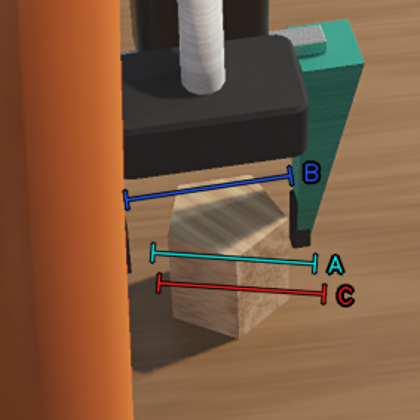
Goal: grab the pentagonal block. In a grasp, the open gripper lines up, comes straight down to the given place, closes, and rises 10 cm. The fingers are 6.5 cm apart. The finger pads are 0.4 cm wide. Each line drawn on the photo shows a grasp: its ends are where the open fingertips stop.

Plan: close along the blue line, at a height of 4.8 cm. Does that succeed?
No
